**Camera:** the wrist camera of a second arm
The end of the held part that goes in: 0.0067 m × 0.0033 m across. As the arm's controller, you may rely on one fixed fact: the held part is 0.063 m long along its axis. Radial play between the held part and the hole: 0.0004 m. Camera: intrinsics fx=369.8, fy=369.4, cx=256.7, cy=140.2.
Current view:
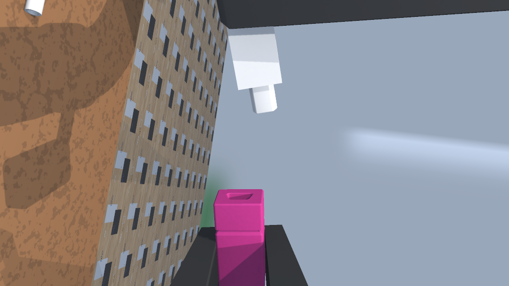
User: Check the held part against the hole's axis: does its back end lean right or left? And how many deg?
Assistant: left, 8.1 deg
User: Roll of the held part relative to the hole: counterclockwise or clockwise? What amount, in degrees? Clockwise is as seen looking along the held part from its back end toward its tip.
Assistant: 0.0 deg
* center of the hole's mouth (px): (239, 196)
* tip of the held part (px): (265, 111)
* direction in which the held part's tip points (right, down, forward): [0.17, 0.95, 0.28]
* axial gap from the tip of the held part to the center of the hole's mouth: 26 mm
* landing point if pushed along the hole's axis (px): (266, 197)
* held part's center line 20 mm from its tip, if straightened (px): (263, 34)
